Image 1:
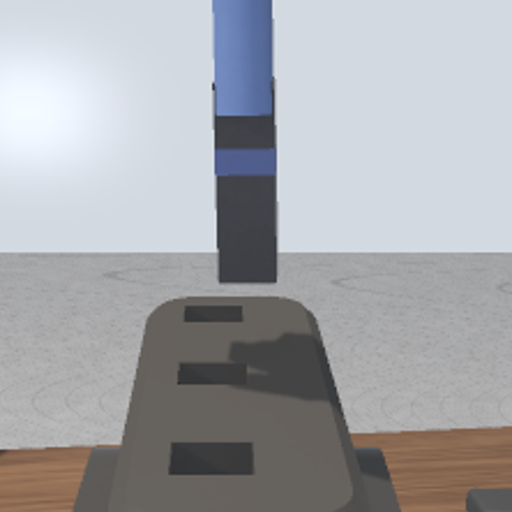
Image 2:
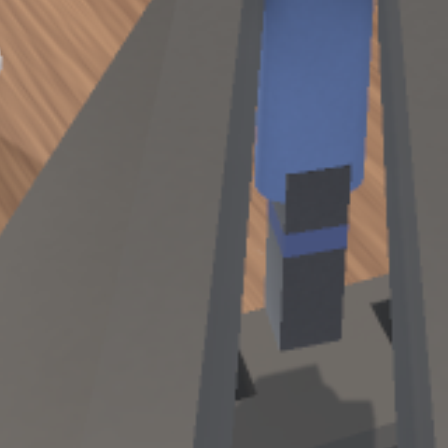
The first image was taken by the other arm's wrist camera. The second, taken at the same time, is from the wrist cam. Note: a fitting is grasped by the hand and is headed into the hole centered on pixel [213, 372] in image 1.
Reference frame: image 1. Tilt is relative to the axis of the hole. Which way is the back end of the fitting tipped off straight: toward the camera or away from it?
The back end is tipped away from the camera.
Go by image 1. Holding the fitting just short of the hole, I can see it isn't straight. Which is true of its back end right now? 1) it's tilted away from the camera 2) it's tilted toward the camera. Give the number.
1
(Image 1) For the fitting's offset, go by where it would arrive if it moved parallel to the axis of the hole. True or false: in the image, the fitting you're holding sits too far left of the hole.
False
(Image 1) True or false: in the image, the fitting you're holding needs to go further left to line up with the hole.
True
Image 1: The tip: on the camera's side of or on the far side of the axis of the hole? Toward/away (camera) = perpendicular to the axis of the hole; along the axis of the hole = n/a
Far side
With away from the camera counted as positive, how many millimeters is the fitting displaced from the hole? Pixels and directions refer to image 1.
7.6 mm
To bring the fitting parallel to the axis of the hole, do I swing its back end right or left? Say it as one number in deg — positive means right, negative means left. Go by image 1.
+1
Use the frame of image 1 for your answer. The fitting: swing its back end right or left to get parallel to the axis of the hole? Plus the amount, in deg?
Right, 1°
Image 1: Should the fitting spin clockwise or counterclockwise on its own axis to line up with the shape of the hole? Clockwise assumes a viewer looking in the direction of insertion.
Counterclockwise
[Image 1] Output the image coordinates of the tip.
(249,277)
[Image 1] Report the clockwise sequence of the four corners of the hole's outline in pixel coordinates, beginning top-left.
(180,361), (246,361), (248,383), (177,384)
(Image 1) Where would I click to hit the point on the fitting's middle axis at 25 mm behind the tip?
(243,22)
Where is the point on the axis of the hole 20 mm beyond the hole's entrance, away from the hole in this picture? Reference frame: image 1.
(211,166)
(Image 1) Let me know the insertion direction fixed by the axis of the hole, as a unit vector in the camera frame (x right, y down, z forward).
[0.00, 0.96, 0.30]
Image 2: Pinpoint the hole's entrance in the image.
(213,376)
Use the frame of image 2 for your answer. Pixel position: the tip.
(301,324)
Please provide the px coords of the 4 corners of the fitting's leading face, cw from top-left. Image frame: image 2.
(264,307), (323,296), (340,341), (279,353)
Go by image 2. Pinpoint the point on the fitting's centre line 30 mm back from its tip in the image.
(315,48)
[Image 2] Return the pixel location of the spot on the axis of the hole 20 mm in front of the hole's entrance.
(210,210)
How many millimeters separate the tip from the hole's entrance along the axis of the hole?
7.5 mm
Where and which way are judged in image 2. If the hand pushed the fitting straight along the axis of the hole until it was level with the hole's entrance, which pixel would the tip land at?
(300,384)
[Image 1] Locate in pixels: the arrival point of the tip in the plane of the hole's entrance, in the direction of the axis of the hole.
(248,348)
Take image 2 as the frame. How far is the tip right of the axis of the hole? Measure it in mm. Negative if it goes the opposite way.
+8.3
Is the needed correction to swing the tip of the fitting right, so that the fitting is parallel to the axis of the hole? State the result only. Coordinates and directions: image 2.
Yes
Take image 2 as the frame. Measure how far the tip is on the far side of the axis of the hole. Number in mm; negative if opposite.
-1.2
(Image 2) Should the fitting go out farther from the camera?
Yes
